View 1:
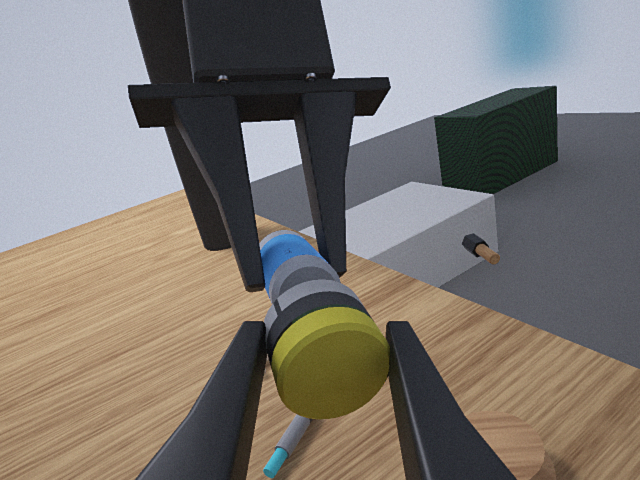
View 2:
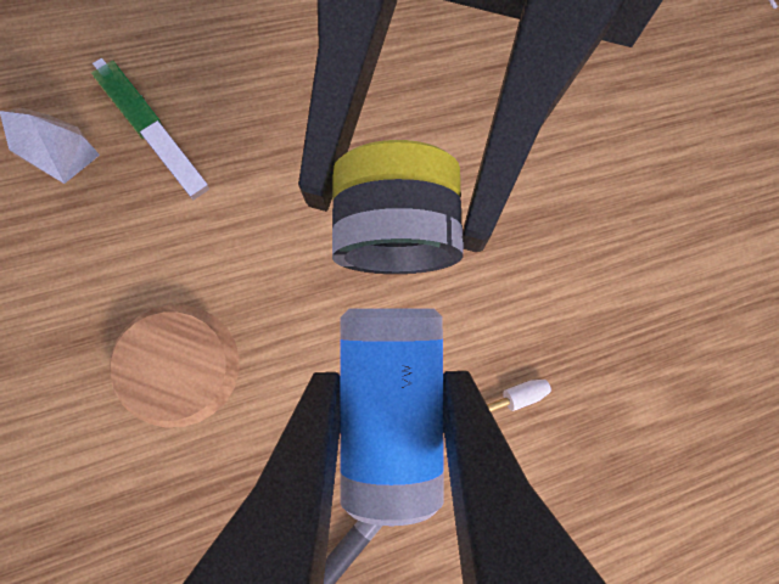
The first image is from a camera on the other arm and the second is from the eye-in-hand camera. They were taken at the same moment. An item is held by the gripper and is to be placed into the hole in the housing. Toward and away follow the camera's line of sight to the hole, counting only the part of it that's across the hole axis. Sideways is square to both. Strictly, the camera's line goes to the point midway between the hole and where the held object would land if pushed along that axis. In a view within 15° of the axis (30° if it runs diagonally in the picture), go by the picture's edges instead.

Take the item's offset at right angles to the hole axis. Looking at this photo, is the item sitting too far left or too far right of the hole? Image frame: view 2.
It's sitting too far left.
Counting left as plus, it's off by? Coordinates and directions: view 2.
1.6 mm
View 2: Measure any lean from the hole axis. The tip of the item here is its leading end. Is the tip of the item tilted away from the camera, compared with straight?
No
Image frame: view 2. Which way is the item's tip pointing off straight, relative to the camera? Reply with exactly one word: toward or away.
toward
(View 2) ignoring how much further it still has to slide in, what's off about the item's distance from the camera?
it's too close
